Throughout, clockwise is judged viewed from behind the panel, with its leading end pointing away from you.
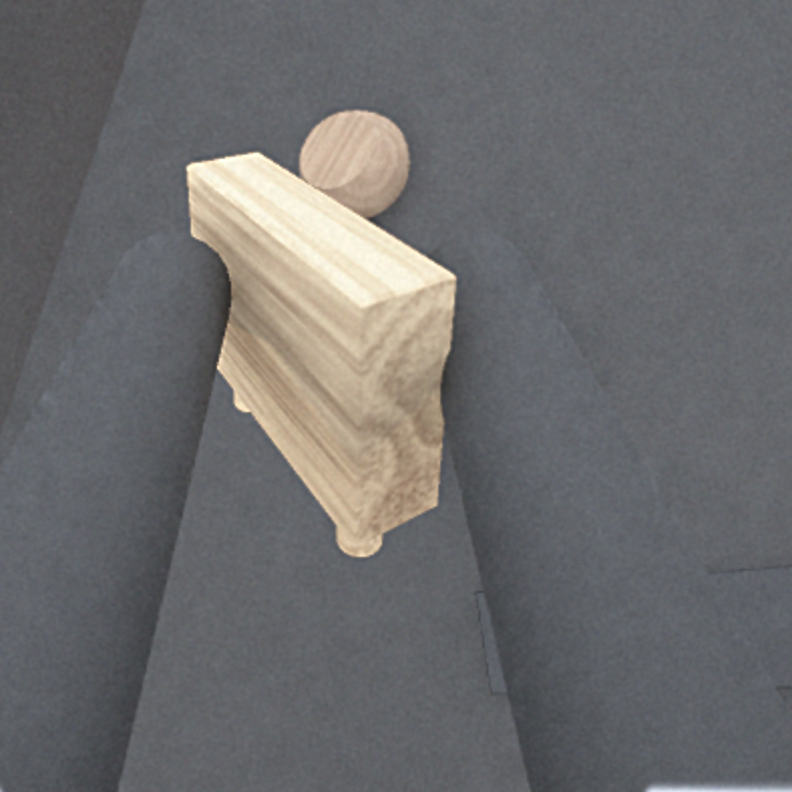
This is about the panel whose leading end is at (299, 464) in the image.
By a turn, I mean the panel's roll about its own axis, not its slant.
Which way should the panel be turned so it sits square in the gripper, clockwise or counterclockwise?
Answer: Clockwise
